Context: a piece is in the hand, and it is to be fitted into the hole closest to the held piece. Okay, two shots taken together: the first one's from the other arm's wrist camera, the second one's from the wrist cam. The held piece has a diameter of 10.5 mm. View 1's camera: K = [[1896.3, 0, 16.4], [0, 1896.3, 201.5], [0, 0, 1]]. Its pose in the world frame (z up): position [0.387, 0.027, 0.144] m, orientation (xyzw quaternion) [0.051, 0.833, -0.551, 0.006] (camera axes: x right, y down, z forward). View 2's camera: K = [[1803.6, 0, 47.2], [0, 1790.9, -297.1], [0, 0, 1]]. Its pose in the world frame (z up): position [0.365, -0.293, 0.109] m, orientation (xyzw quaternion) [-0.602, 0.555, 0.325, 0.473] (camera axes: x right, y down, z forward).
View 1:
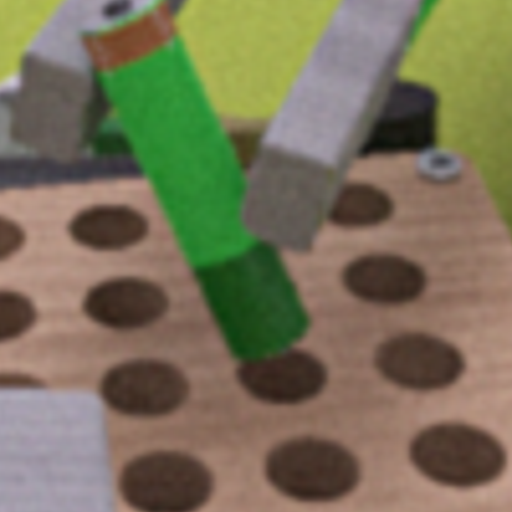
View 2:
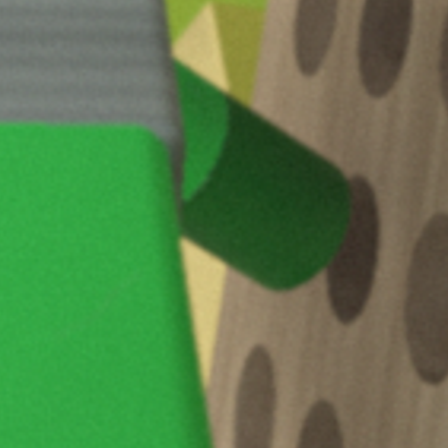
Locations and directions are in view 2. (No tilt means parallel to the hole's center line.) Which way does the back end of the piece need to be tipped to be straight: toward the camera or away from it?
The back end needs to be tipped away from the camera.

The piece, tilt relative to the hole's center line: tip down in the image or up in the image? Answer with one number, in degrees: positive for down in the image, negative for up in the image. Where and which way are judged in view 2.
18.2

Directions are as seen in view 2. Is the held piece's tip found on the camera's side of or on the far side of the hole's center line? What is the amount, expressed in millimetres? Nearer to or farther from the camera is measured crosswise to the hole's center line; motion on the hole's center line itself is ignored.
camera's side, 1.1 mm

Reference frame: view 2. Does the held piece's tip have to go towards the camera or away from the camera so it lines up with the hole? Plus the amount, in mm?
away, 1.1 mm
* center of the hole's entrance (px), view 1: (282, 374)
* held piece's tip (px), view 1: (272, 341)
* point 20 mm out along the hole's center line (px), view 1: (287, 240)
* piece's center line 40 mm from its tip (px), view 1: (133, 43)
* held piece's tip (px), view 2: (300, 226)
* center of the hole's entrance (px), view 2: (351, 248)
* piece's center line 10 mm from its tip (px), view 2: (207, 166)
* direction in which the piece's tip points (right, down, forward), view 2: [0.73, 0.55, 0.40]
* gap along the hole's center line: 4.5 mm
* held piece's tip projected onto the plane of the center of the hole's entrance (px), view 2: (358, 235)
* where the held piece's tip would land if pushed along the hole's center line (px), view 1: (270, 370)
